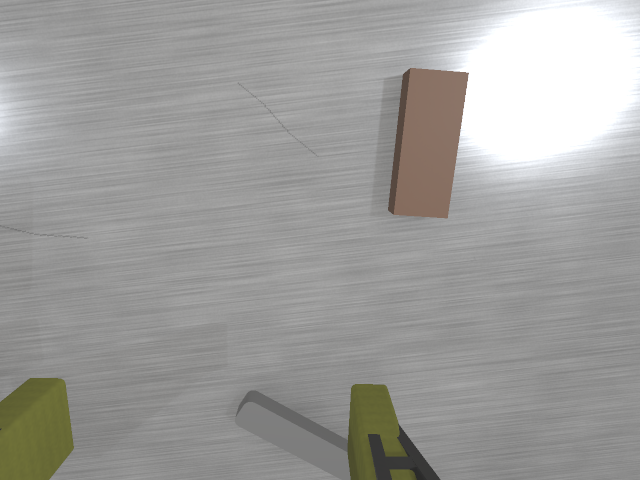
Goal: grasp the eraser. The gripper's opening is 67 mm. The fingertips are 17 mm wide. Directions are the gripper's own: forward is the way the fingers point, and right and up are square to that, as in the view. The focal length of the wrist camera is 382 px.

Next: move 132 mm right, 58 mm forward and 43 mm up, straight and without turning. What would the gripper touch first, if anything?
Nothing
